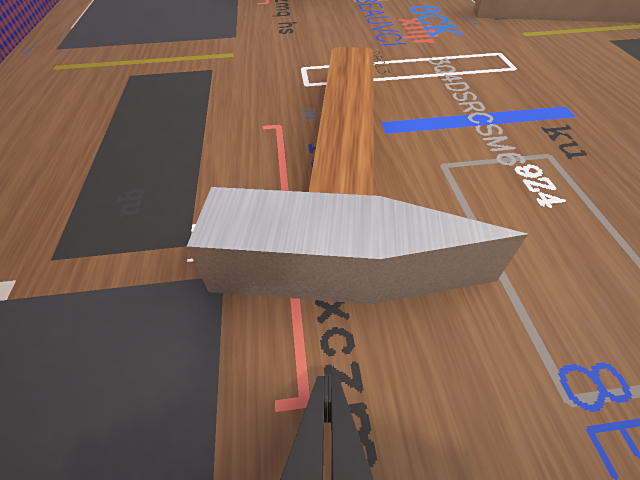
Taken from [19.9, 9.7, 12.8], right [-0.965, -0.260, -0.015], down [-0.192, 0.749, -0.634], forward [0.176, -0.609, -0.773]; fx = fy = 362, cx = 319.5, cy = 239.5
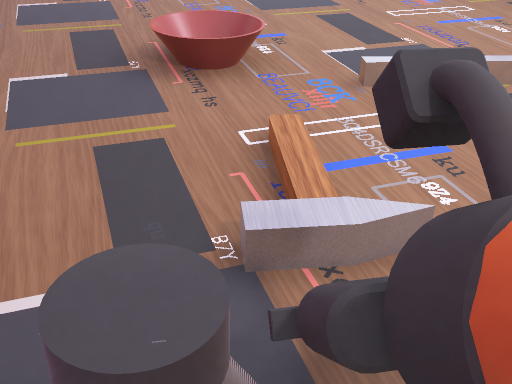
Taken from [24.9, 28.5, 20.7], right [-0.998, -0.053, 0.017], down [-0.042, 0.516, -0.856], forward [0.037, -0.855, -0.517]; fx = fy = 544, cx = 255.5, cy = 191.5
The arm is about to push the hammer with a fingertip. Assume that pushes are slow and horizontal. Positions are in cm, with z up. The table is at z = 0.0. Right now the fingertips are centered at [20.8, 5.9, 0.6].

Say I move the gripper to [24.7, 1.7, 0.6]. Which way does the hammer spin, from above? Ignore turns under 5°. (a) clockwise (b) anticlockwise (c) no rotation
a
